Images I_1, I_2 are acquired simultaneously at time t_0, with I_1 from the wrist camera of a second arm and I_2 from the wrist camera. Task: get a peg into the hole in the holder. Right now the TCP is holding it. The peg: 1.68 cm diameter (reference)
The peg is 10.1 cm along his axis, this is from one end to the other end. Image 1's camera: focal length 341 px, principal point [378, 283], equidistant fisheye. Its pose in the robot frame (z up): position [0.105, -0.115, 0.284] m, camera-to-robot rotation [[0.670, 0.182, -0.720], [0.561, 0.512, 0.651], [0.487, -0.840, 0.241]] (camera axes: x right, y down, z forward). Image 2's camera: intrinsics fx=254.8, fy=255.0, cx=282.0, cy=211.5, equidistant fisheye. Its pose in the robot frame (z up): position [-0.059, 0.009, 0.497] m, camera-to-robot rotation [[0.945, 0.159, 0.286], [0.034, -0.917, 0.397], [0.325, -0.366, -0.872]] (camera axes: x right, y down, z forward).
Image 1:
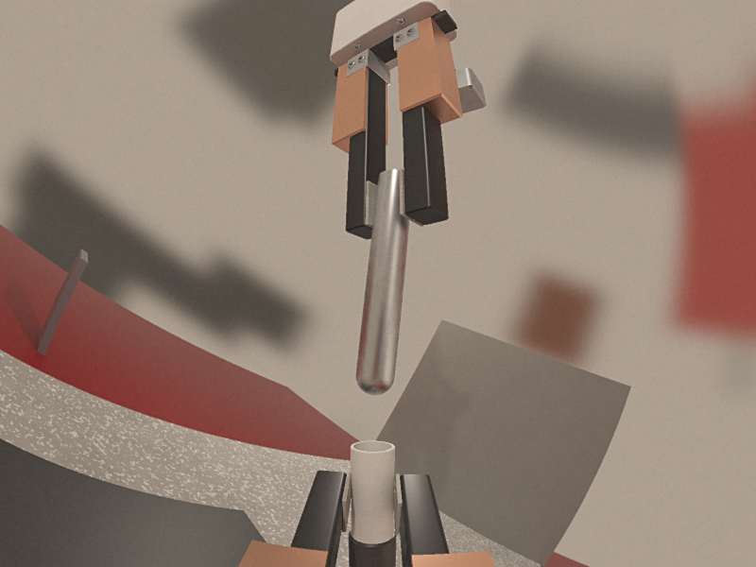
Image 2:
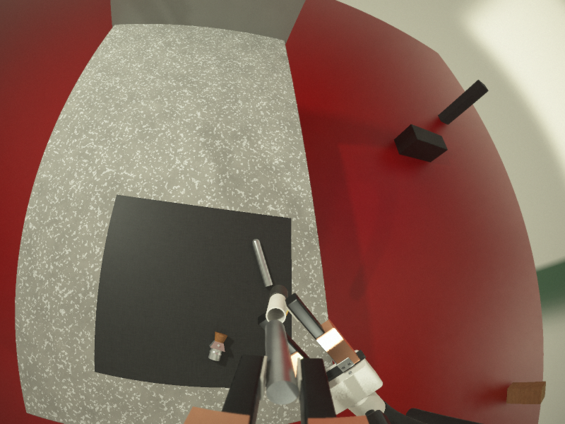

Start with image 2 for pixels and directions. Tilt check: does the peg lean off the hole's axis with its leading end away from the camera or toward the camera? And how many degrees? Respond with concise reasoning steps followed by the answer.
If it were straight, the peg would be seen about 24° from end-on
It's seen about 22° from end-on
Its back end leans 24 - 22 = 2° toward the camera, so its leading end points away from the camera
Final answer: away, 2°
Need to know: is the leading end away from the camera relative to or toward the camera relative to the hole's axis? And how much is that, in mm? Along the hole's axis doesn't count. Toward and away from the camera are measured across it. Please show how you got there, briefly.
Image 2: leading end at [274, 325], hole at [275, 316]
Image 1: leading end at [373, 394], hole at [372, 446]
Let g be the gap along the axis, d the offset away from image 2's camera, and s the offset to the right in image 2
s ≈ 0.0 mm
In image 2 it looks 8.7 mm out along the axis: 0.37 g + 0.93 d = 8.7
In image 1 it looks 22.6 mm out along the axis: 0.96 g - 0.2 d - 0.19 s = 22.6
Solving: g = 23.5 mm, d = 0.0 mm
Final answer: 0.0 mm
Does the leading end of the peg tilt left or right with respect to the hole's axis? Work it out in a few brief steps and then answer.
Leading end at [274, 325]
50 mm back along its center line: [277, 351]
If it were straight, that would be at [270, 353]
The difference has a component of 6.5 px right
At about 1.44 px/mm, that's 6.5 / 1.44 = 4.5 mm
Its back end leans asin(4.5 / 50) = 5° that way, so its leading end points left
Final answer: left
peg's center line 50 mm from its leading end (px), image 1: [385, 281]
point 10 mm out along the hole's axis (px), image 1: [372, 424]
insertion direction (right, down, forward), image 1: [-0.01, 0.98, -0.20]
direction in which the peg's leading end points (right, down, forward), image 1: [-0.11, 0.98, -0.17]
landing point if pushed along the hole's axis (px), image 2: [275, 316]
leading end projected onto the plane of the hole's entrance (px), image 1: [372, 446]
